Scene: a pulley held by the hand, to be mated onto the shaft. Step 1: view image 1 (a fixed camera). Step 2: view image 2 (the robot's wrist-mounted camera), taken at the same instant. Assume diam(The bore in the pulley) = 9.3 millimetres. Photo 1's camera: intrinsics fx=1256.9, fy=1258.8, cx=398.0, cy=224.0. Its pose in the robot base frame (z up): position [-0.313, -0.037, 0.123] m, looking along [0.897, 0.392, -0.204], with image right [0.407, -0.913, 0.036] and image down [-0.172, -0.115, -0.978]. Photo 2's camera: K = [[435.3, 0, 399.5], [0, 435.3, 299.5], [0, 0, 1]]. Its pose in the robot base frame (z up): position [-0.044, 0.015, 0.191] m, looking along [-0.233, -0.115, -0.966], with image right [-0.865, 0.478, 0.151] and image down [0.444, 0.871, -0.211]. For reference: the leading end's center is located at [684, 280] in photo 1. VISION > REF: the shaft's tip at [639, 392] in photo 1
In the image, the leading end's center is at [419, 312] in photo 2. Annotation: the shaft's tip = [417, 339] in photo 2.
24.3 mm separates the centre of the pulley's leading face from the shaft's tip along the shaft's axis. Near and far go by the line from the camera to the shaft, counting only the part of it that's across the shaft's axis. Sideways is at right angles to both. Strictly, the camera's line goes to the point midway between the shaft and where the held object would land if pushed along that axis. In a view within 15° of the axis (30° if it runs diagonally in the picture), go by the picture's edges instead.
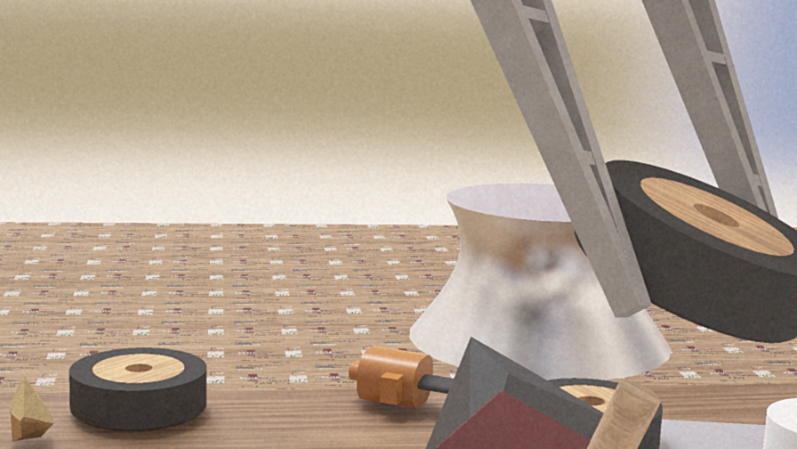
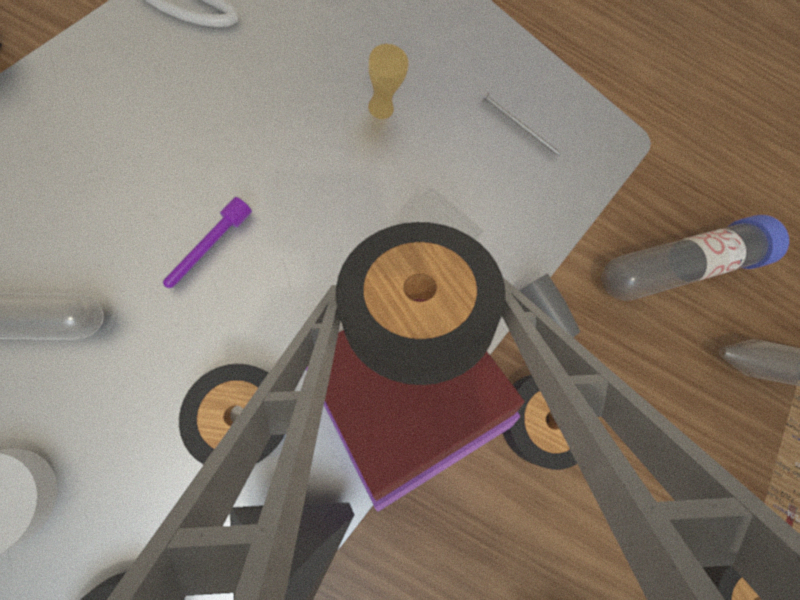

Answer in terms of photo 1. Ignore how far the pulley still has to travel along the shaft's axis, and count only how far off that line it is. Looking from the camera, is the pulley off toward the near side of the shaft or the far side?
Far side

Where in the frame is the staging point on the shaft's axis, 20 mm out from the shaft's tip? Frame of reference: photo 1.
[682, 305]

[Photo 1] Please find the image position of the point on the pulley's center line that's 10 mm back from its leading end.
[707, 234]

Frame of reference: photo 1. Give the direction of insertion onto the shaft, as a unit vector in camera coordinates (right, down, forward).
[-0.35, 0.88, 0.33]

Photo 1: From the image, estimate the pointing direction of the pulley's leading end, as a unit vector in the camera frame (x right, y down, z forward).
[-0.35, 0.88, 0.33]

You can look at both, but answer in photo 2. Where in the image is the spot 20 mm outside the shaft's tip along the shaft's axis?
[418, 312]

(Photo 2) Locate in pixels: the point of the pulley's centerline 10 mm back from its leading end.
[419, 295]

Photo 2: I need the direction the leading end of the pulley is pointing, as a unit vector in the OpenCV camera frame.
[0.02, 0.50, 0.87]

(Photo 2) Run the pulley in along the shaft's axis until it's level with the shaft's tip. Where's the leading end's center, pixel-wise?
[418, 345]

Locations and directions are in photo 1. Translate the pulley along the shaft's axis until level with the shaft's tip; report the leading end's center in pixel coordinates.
[632, 386]
